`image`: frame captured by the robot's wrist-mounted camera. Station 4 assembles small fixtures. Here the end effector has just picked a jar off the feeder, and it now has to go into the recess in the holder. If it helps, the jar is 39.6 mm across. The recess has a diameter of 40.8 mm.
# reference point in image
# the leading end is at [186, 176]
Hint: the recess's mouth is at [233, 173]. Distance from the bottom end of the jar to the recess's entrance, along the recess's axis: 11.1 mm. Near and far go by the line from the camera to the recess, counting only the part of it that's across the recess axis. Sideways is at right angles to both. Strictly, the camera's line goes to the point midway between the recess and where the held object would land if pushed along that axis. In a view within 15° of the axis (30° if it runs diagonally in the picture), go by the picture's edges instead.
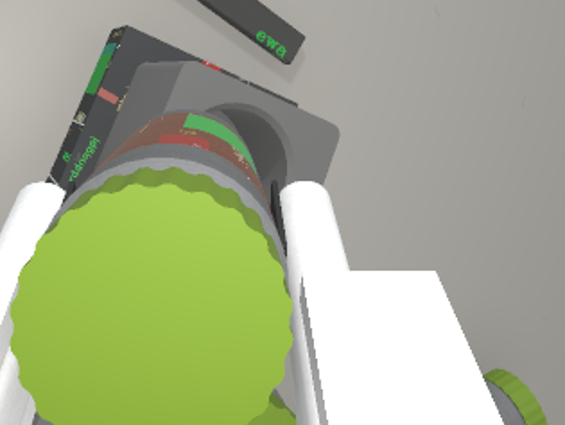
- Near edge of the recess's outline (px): [178, 149]
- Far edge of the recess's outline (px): [285, 195]
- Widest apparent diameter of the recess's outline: 130 px
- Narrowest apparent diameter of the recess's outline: 115 px
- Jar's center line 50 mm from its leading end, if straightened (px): [261, 212]
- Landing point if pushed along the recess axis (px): [174, 170]
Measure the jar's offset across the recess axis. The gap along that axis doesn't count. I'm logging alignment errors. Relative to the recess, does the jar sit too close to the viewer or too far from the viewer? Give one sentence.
It sits too close to the viewer.
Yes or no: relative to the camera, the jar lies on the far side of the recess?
No
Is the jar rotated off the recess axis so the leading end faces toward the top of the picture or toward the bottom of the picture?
Up
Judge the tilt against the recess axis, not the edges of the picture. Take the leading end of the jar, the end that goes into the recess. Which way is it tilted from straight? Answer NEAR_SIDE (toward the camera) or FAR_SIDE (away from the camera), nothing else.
FAR_SIDE
